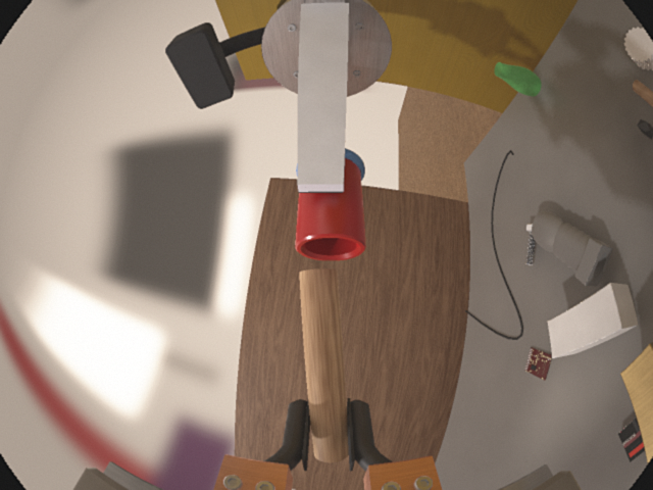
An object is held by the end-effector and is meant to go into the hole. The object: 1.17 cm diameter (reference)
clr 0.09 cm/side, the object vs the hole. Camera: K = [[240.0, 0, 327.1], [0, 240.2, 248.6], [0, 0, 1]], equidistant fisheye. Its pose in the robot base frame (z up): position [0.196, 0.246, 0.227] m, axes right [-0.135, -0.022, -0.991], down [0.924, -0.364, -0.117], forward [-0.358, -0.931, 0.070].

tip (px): (318, 271)
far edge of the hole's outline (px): (329, 258)
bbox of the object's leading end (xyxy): [299, 268, 337, 274]
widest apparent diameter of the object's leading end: 38 px
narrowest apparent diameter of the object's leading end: 5 px
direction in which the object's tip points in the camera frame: [-0.07, -0.97, 0.23]
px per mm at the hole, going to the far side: 1.4
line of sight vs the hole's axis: 69°
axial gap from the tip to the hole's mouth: 1.9 mm
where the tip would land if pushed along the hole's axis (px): (318, 265)
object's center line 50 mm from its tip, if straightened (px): (316, 434)
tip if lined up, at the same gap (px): (330, 257)

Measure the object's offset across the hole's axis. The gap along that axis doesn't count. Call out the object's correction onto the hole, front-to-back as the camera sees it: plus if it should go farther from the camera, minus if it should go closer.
-13.4 mm

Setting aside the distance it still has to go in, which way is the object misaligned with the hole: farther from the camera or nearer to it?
Farther

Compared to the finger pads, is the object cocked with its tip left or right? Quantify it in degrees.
left, 4°

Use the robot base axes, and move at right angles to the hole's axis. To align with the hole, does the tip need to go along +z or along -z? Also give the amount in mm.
-z, 3.9 mm

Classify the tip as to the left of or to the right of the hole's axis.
left

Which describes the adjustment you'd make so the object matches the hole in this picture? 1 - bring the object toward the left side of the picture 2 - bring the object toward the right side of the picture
2

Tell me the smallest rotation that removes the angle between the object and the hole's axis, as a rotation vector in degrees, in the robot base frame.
[1, -4, 9]

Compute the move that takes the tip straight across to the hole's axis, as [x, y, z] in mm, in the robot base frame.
[-0.6, 13.3, -3.9]

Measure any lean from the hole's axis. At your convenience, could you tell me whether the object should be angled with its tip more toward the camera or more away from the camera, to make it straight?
Away

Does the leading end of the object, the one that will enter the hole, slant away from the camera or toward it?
toward
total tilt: 10°
